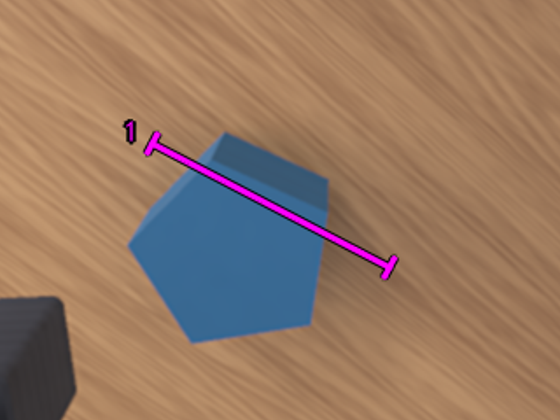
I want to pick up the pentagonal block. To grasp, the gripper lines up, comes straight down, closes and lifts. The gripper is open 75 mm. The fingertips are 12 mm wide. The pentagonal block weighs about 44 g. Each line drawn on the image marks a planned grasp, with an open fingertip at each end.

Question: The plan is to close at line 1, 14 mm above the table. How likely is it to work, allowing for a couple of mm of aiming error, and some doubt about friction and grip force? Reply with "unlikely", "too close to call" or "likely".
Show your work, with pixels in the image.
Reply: Open fingertips: [152, 143] and [389, 267]
Way in: clear.
The fingers overlap it by 11 mm from their tips.
Width at the pads: 43 mm
Once gripped, the pads press on it about 20° from head-on.
Weight: about 44 g
Center of mass: [239, 239], 14 mm horizontally from the middle of where it's gripped
The pads can hold that.
Answer: likely
